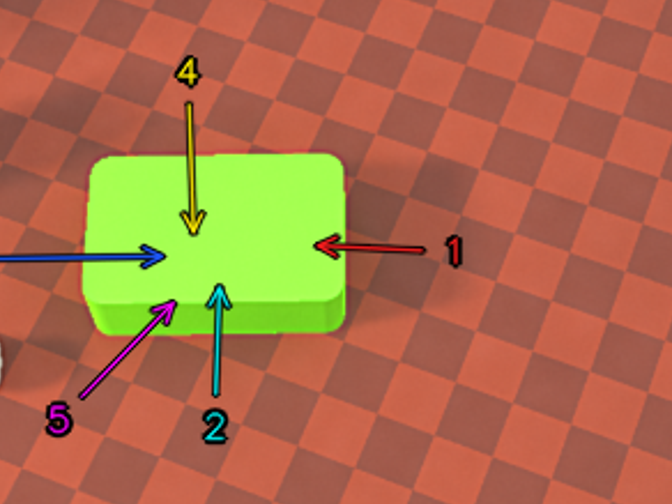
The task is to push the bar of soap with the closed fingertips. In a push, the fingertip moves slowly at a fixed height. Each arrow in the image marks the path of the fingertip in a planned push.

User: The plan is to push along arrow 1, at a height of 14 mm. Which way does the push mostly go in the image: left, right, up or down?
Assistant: left

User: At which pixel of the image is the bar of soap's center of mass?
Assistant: (218, 244)

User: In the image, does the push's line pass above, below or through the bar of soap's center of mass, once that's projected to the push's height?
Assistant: Through it

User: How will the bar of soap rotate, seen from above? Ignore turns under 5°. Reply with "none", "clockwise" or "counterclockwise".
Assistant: none
